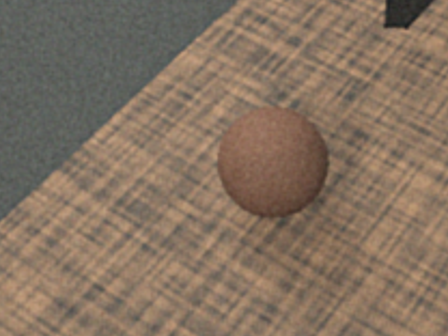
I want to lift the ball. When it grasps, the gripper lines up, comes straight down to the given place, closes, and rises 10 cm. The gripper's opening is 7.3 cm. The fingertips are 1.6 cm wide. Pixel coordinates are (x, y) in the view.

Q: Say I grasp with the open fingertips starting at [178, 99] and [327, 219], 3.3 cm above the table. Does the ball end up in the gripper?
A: No
